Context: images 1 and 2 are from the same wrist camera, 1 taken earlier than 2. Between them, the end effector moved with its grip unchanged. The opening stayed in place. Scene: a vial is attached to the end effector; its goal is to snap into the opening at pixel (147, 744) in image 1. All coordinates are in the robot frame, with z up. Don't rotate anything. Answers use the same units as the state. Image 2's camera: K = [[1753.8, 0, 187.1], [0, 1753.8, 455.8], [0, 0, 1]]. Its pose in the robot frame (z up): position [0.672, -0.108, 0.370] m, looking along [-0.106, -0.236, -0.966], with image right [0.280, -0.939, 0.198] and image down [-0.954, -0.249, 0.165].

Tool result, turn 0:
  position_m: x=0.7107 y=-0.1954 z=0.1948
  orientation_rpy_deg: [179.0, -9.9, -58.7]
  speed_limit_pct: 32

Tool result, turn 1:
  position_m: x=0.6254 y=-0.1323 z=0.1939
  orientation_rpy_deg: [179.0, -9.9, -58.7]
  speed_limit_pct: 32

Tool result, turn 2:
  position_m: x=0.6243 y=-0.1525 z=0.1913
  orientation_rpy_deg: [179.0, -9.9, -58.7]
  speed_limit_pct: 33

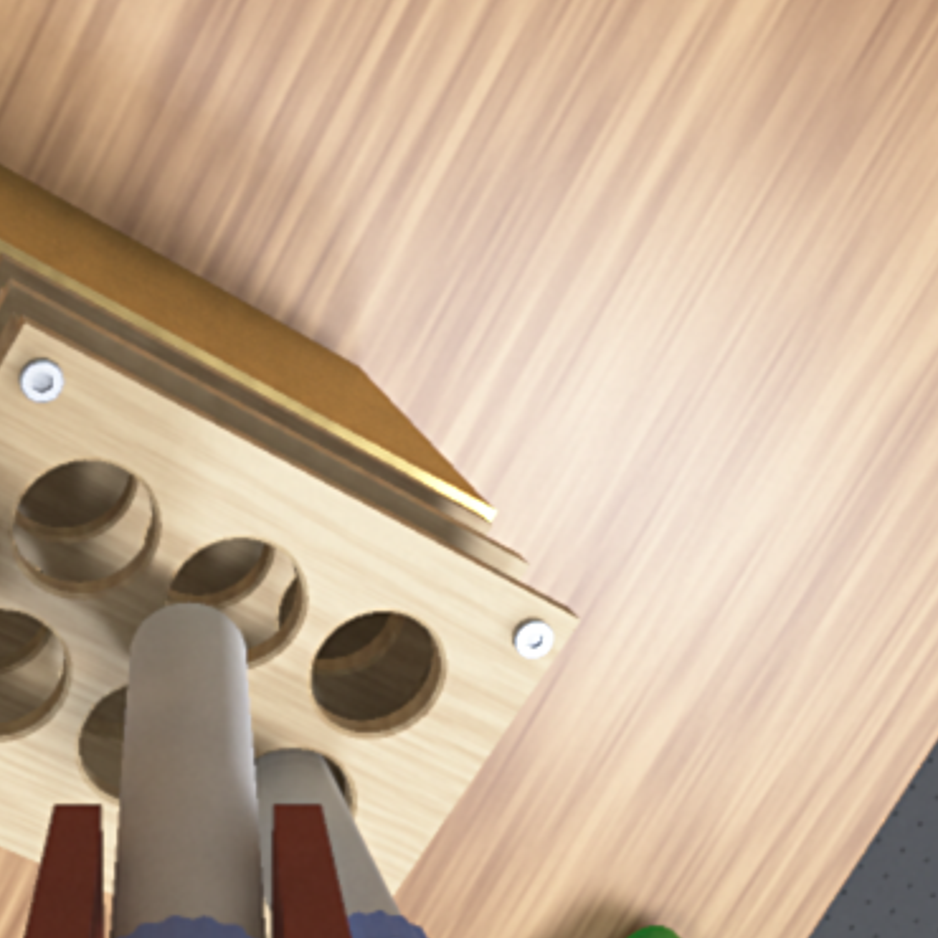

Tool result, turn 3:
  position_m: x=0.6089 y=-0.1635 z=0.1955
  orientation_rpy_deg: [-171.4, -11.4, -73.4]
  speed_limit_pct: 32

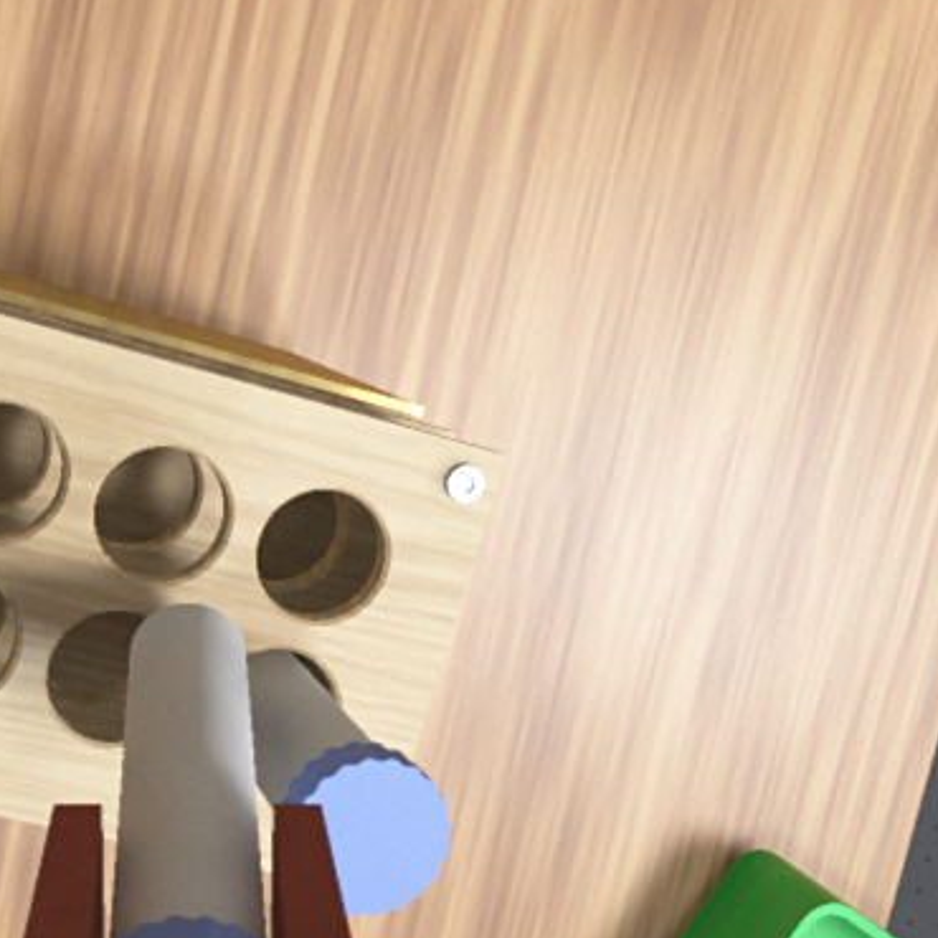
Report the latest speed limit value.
32%
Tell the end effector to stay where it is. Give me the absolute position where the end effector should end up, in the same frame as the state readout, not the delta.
x=0.6089 y=-0.1635 z=0.1955
